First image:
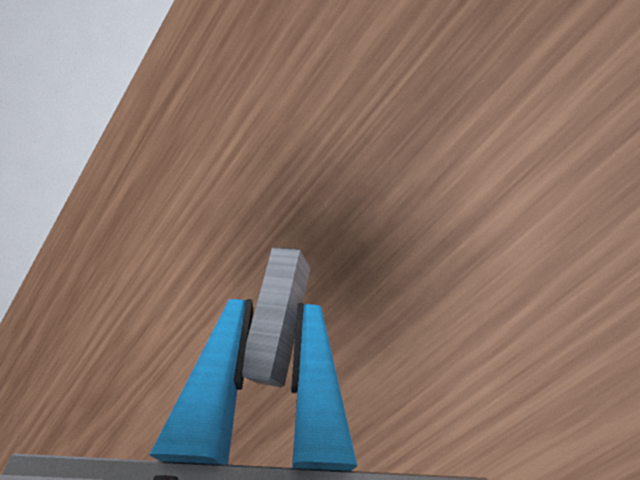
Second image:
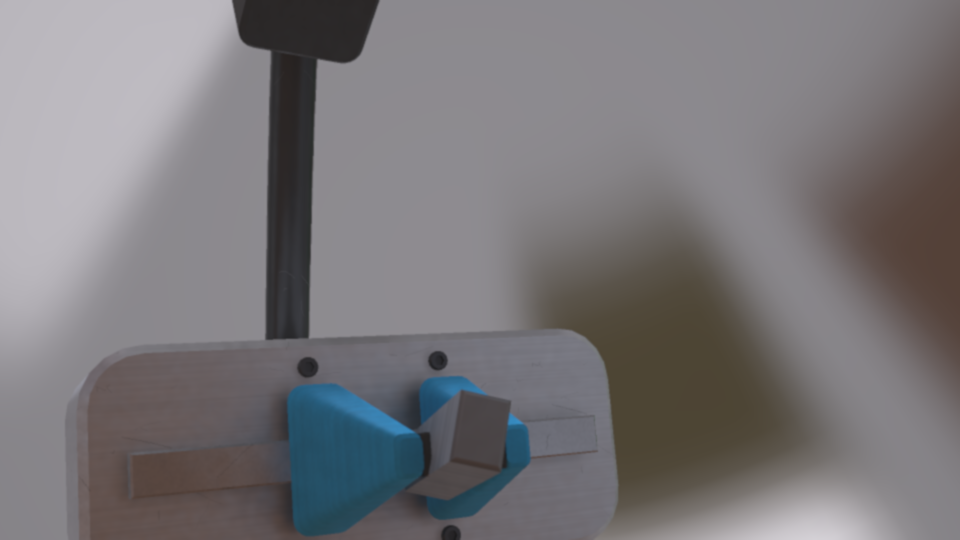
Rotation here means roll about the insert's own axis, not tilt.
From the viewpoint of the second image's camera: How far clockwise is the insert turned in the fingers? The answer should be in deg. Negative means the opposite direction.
18

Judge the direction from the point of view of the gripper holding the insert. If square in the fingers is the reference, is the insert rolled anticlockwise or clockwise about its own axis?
anticlockwise

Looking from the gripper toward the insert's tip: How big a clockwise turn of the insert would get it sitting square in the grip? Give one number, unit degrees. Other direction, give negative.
18
